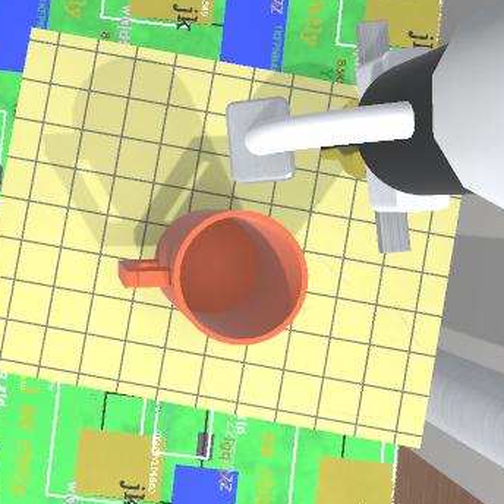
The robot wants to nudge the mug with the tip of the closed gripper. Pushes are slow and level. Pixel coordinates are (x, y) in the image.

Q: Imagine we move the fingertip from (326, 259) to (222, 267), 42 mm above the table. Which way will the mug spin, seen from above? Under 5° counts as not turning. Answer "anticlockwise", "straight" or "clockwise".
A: straight
